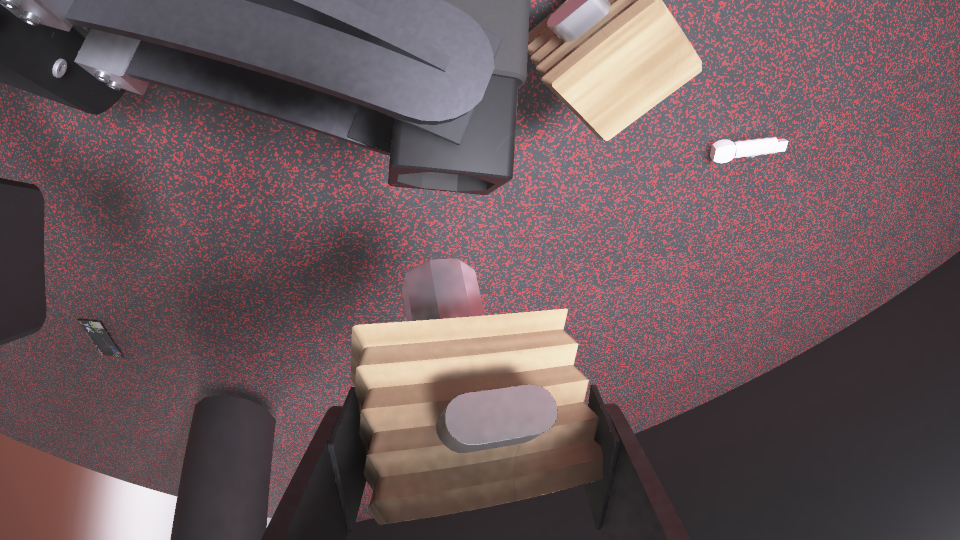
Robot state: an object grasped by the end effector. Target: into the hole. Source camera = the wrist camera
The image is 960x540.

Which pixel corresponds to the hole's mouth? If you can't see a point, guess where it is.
(444, 182)

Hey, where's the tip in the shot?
(437, 276)

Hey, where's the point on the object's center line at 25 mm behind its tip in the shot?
(456, 373)

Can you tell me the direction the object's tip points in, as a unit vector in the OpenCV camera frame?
[-0.19, -0.86, 0.47]

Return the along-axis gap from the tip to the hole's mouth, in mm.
19.7

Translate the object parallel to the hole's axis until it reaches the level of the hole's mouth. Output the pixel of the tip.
(443, 196)

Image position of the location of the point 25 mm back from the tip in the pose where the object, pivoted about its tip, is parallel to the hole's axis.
(430, 376)

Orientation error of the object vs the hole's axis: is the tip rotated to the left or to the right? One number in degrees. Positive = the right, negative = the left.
-13

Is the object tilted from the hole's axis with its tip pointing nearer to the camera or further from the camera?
further

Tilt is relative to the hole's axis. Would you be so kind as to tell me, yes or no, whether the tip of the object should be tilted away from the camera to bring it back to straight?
No

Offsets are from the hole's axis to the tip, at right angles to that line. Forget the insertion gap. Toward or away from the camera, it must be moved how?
Toward the camera

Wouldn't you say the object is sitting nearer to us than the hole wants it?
No
